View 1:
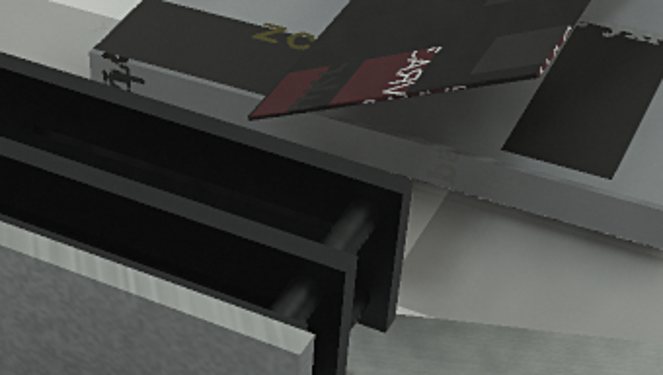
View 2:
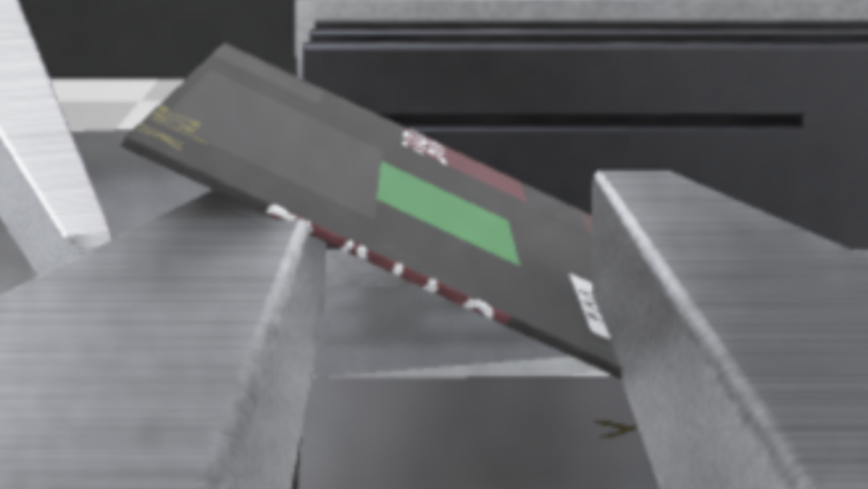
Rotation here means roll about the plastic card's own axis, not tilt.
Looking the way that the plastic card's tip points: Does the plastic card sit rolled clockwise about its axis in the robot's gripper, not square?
yes
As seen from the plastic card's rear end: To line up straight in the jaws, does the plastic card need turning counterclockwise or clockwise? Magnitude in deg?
counterclockwise, 25.4°
